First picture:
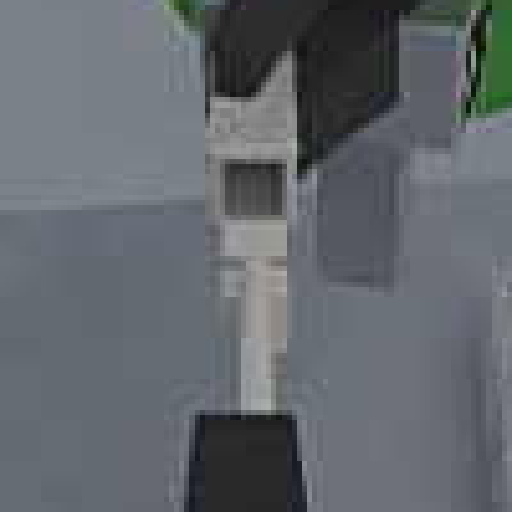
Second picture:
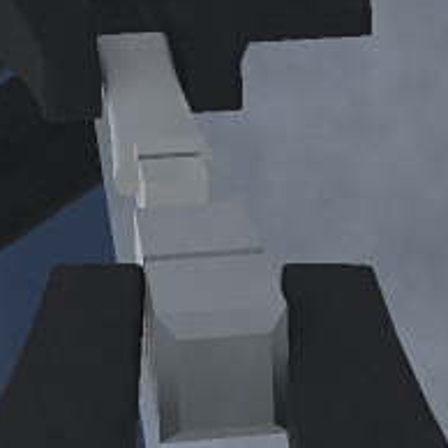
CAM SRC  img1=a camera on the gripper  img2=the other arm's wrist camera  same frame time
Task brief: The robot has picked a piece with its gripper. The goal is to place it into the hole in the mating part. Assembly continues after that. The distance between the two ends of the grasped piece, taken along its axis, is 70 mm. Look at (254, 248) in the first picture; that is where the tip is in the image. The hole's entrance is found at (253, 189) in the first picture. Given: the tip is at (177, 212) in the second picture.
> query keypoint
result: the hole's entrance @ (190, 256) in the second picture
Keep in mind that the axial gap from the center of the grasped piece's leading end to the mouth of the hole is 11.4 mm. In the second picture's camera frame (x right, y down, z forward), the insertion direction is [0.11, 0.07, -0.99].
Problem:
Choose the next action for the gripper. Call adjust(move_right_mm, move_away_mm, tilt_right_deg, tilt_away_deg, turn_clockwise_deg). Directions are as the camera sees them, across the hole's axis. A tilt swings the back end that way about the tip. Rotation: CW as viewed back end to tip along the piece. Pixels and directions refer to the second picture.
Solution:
adjust(0.0, 0.0, 0, 0, 0)
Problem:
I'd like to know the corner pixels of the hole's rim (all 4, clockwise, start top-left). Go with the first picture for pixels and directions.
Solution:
(222, 161), (284, 160), (283, 216), (222, 216)
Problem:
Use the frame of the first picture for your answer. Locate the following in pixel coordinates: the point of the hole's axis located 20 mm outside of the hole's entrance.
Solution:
(255, 296)
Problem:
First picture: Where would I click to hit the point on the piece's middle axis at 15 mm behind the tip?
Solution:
(255, 335)
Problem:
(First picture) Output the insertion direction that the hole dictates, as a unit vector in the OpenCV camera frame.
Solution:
[0.01, -0.64, 0.77]
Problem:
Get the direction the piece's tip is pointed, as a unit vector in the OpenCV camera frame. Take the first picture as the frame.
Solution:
[0.01, -0.64, 0.77]
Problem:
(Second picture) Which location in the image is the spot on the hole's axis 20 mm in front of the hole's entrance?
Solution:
(169, 183)
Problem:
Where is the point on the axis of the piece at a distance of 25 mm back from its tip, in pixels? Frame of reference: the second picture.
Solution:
(155, 136)
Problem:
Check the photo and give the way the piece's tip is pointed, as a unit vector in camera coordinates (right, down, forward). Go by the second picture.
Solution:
[0.11, 0.07, -0.99]
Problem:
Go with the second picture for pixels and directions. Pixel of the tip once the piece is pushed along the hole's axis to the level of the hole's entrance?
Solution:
(190, 256)
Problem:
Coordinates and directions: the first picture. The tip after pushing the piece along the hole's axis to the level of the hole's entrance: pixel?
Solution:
(253, 189)
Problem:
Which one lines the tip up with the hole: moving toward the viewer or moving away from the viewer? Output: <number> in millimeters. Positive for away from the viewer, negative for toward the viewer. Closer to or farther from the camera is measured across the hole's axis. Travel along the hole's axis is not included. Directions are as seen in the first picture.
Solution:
0.0
